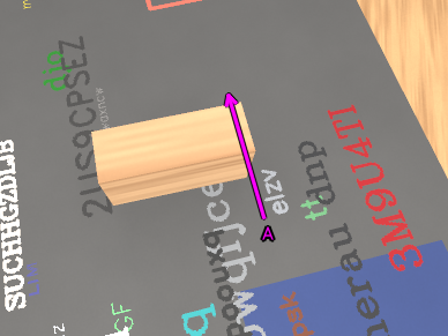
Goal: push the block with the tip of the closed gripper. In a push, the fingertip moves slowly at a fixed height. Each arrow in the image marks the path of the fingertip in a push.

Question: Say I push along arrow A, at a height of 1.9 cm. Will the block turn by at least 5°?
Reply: Yes
